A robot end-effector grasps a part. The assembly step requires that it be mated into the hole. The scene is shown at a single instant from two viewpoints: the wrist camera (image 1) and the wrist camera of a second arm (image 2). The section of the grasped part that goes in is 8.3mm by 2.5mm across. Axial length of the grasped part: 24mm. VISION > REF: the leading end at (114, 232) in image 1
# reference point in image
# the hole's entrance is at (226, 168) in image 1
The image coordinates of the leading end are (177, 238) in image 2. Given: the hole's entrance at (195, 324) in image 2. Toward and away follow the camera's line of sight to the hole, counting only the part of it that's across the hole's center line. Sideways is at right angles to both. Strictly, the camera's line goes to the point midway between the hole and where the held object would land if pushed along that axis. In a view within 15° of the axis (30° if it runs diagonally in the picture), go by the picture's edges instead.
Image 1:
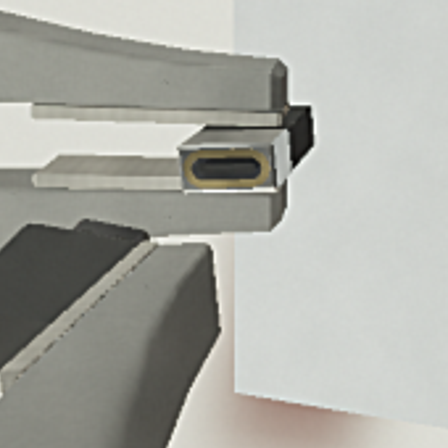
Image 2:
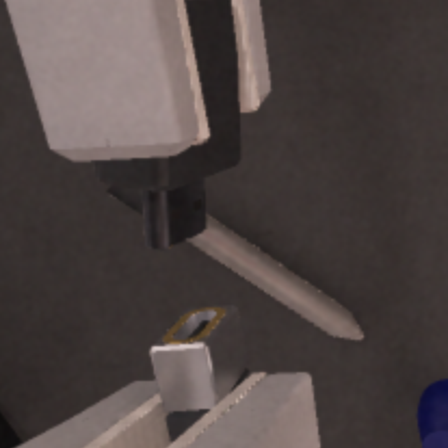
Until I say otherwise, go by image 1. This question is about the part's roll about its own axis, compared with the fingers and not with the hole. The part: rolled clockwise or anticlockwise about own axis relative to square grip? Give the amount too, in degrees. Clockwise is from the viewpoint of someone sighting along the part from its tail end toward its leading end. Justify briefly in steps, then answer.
Across its leading end, its midline runs from (77, 225) to (150, 239)
Square in the fingers, that would run from (78, 233) to (150, 231)
So it's rolled about 14° clockwise
Answer: Clockwise, 14 deg
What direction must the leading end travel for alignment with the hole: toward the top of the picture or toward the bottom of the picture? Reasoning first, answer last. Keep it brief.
Leading end at (114, 232), hole at (226, 168)
Gap along the axis ≈ 13.3 mm
Pushed straight in, it lands at (155, 199)
Its miss has a component of 30.1 px toward the bottom of the picture
Scale that way ≈ 7.71 px/mm
Offset = 30.1 / 7.71 = 3.9 mm
Answer: Up
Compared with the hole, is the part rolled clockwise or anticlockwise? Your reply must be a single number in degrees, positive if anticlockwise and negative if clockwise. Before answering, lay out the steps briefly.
Across its leading end, its midline runs from (77, 225) to (150, 239)
Matched to the hole, that would run from (78, 233) to (150, 231)
So it's rolled about 14° clockwise
Answer: -14
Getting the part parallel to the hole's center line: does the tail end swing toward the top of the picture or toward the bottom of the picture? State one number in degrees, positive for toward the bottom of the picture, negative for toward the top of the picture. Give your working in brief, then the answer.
Leading end at (114, 232)
20 mm back along its center line: (39, 324)
If it were straight, that would be at (34, 298)
The difference has a component of 27.0 px toward the bottom of the picture
At about 9.75 px/mm, that's 27.0 / 9.75 = 2.8 mm
Its tail end leans asin(2.8 / 20) = 8° that way, so its leading end points toward the top of the picture
Answer: -8
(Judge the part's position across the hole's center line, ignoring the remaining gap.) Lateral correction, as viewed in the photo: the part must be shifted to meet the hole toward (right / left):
Right
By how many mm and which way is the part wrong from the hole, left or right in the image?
9.2 mm left
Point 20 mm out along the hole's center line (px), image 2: (160, 157)
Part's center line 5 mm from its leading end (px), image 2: (174, 191)
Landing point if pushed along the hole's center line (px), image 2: (201, 356)
